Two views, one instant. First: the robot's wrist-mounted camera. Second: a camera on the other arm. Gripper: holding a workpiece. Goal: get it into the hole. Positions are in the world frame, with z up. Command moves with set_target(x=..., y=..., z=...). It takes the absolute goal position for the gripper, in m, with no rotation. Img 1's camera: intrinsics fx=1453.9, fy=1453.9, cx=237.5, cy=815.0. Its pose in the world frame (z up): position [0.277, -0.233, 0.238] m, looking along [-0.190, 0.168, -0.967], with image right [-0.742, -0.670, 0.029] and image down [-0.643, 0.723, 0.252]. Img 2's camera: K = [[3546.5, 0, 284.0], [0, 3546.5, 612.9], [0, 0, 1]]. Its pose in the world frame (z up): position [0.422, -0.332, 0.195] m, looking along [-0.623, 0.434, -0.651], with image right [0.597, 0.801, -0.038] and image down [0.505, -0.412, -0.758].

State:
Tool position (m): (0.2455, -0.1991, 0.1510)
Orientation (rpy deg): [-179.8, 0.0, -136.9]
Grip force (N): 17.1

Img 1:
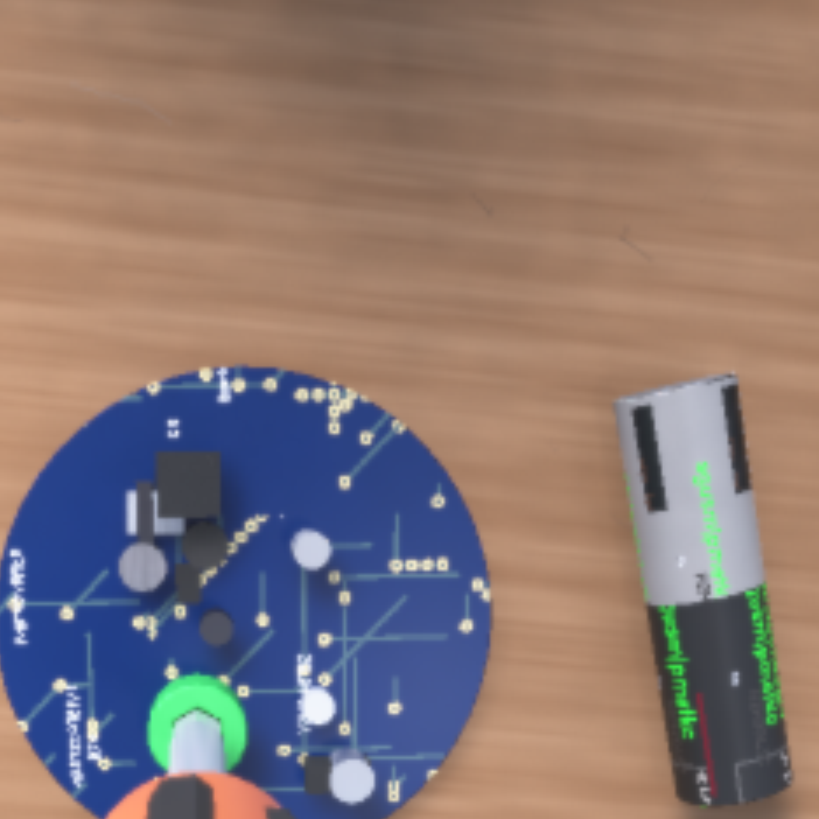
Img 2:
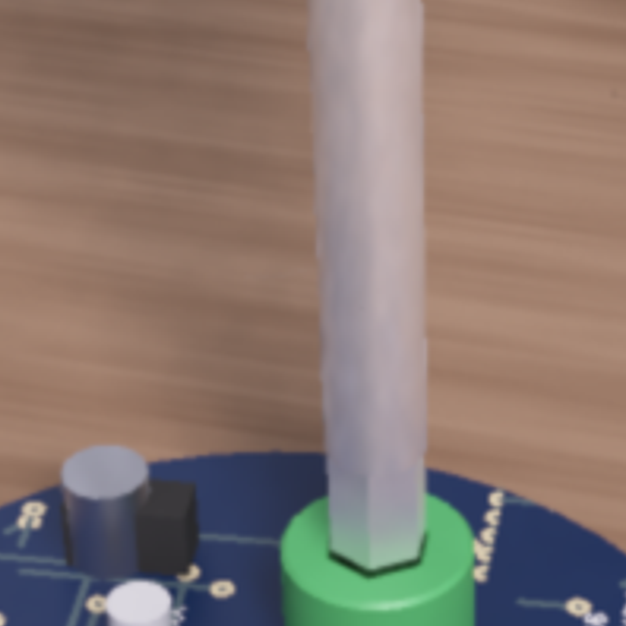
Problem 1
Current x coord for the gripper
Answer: 0.2455
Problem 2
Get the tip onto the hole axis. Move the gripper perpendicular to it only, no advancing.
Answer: set_target(x=0.2454, y=-0.1991, z=0.1510)
